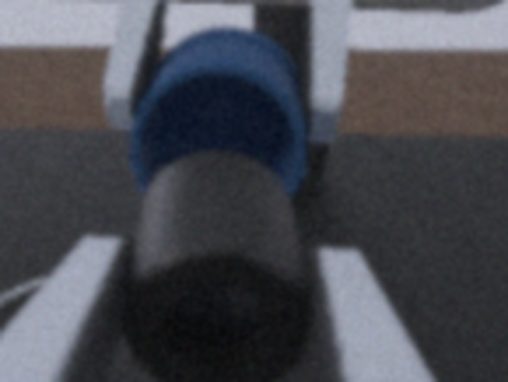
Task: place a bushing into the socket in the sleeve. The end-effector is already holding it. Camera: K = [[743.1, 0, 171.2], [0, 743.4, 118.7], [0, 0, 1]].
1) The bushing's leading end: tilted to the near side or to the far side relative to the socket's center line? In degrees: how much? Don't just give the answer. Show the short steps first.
If it were straight, the bushing would be seen about 22° from end-on
It's seen about 30° from end-on
Its tail end leans 30 - 22 = 8° to the far side, so its leading end points to the near side
So: 8° to the near side
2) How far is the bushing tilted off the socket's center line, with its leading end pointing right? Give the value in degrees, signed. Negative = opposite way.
-4
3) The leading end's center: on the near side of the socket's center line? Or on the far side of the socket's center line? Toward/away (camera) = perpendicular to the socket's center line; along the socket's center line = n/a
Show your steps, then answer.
Leading end at (217, 219), socket at (217, 151)
Gap along the axis ≈ 10.7 mm
Pushed straight in, it lands at (220, 191)
Its miss has a component of 39.4 px to the far side
Scale that way ≈ 6.78 px/mm
Offset = 39.4 / 6.78 = 5.8 mm
So: far side
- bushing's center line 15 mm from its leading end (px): (216, 289)
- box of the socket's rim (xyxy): [139, 73, 296, 224]
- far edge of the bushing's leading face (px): (206, 281)
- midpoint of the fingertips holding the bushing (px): (218, 272)
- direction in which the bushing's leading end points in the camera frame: [0.06, -0.38, 0.92]
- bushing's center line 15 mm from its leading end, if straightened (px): (209, 271)
